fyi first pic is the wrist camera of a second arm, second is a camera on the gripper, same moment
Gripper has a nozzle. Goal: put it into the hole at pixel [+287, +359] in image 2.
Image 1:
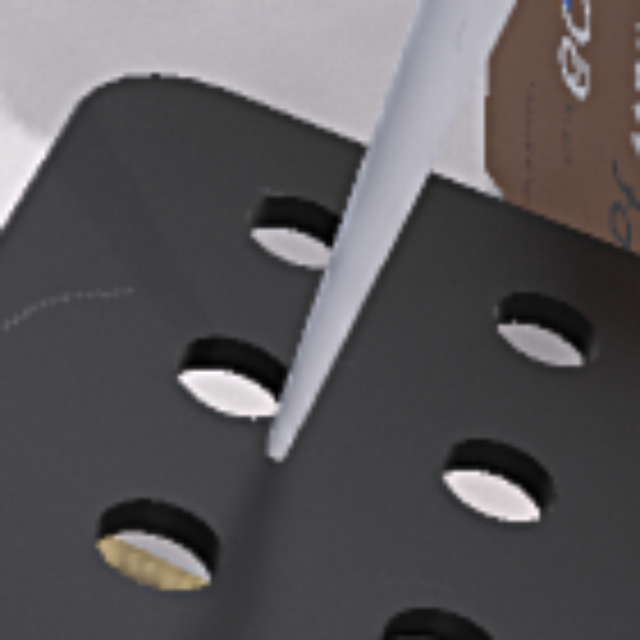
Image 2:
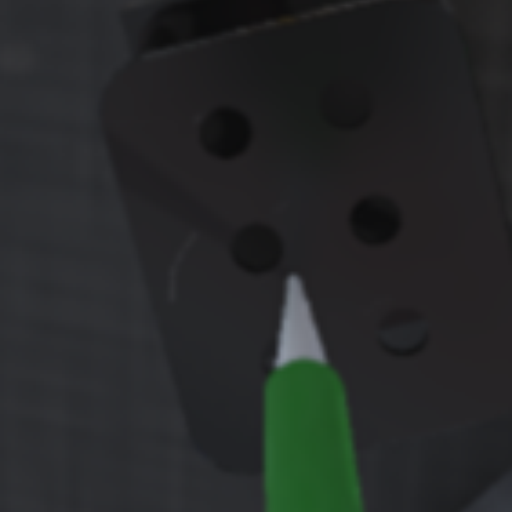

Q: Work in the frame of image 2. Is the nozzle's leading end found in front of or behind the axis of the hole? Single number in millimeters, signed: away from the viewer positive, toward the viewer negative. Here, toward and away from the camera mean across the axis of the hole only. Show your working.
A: Image 2: leading end at (294, 280), hole at (287, 359)
Image 1: leading end at (275, 451), hole at (160, 543)
Let g be the gap along the axis, d the offset away from image 2's camera, and s the offset to the right in image 2
s ≈ 0.5 mm
In image 2 it looks -11.6 mm out along the axis: 0.35 g + 0.94 d = -11.6
In image 1 it looks 7.6 mm out along the axis: 0.76 g - 0.61 d - 0.23 s = 7.6
Solving: g = 0.2 mm, d = -12.4 mm
Answer: -12.4
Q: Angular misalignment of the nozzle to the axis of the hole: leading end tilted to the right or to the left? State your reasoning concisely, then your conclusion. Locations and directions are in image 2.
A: Leading end at (294, 280)
50 mm back along its center line: (303, 389)
If it were straight, that would be at (288, 411)
The difference has a component of 14.1 px to the right
At about 8.54 px/mm, that's 14.1 / 8.54 = 1.7 mm
Its tail end leans asin(1.7 / 50) = 2° that way, so its leading end points to the left
Answer: left
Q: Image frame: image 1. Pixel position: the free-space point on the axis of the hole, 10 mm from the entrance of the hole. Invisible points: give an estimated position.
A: (202, 414)
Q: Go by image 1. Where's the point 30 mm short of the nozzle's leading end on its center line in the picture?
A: (449, 40)
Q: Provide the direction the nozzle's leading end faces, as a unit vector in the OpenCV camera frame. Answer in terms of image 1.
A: [-0.38, 0.68, 0.63]
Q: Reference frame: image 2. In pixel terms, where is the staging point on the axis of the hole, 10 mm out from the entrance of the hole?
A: (285, 384)
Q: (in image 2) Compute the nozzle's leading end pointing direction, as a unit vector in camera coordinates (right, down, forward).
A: [0.02, -0.22, 0.98]
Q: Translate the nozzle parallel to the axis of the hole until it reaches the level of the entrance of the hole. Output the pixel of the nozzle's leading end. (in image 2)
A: (294, 279)
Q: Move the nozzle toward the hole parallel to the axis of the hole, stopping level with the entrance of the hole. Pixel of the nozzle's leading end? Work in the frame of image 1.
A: (274, 453)
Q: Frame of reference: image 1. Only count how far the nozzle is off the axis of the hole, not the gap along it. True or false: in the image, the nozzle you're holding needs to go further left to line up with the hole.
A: True
